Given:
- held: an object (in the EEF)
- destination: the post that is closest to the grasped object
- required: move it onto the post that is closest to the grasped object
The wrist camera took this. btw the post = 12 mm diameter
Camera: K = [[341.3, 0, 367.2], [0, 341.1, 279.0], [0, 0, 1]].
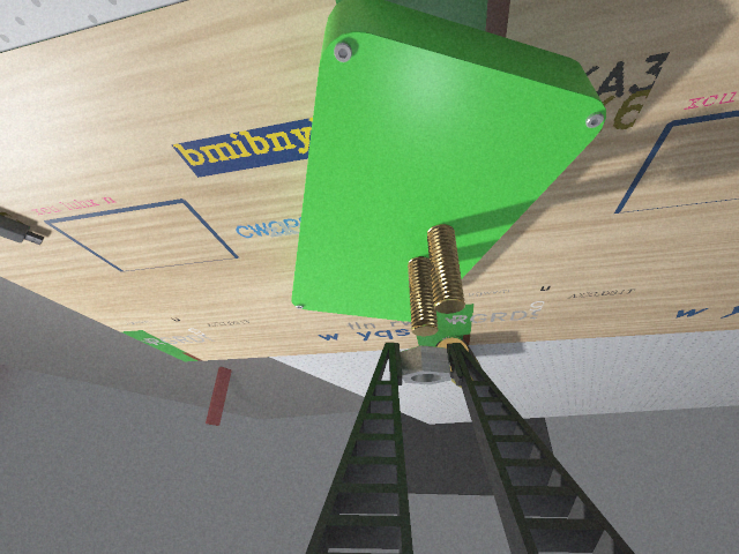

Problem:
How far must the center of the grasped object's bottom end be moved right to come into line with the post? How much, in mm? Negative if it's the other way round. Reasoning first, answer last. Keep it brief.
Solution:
Leading end at (424, 353), post at (425, 331)
Gap along the axis ≈ 10.3 mm
Pushed straight on, it lands at (422, 331)
Its miss has a component of 2.1 px left
Scale that way ≈ 2.31 px/mm
Offset = 2.1 / 2.31 = 0.9 mm
Answer: 0.9

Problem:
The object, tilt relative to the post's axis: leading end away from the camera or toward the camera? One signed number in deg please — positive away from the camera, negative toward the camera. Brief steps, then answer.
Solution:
Leading end at (424, 353)
10 mm back along its center line: (426, 377)
If it were straight, that would be at (426, 377)
The difference has a component of 0.0 px away from the camera
At about 0.66 px/mm, that's 0.0 / 0.66 = 0.0 mm
Its tail end leans asin(0.0 / 10) = 0° that way
Answer: 0

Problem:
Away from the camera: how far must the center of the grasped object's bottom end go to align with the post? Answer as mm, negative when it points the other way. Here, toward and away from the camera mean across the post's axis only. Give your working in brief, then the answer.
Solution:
Leading end at (424, 353), post at (425, 331)
Gap along the axis ≈ 10.3 mm
Pushed straight on, it lands at (422, 331)
Its miss has a component of 0.5 px toward the camera
Scale that way ≈ 0.87 px/mm
Offset = 0.5 / 0.87 = 0.6 mm
Answer: 0.6

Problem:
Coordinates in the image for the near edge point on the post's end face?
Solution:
(424, 326)

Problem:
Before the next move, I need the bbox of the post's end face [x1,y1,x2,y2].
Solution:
[411, 326, 438, 336]

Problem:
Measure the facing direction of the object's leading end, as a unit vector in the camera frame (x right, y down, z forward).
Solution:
[0.01, -0.86, 0.51]

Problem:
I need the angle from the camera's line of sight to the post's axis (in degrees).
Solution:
68

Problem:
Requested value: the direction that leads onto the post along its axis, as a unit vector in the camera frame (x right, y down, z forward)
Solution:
[0.01, -0.86, 0.51]

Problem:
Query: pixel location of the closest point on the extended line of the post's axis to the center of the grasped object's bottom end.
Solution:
(426, 354)
